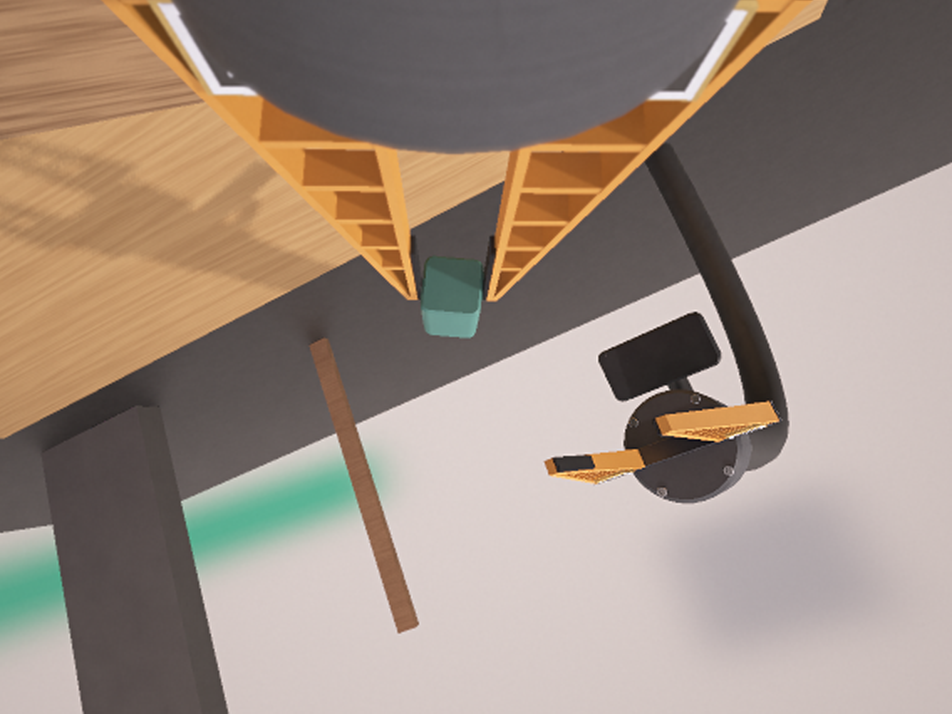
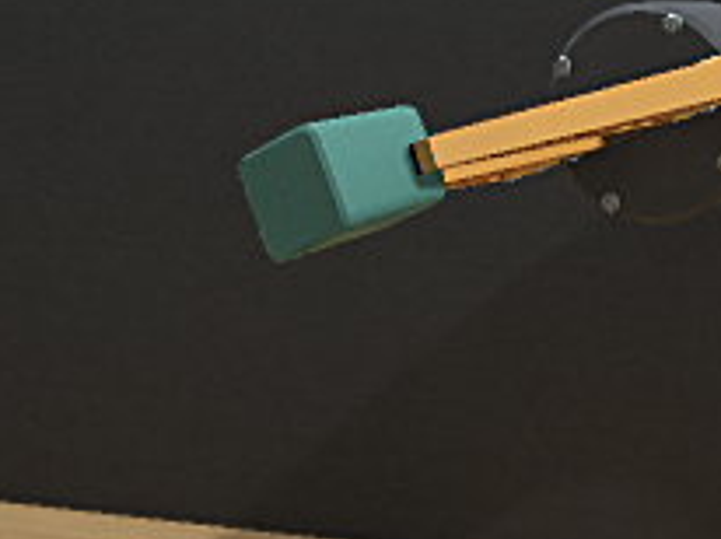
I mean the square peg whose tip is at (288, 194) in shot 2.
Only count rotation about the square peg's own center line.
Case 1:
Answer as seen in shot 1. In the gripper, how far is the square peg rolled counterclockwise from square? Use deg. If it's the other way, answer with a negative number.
-5
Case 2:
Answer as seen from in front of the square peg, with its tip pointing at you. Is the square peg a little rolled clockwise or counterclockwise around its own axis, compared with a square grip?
counterclockwise
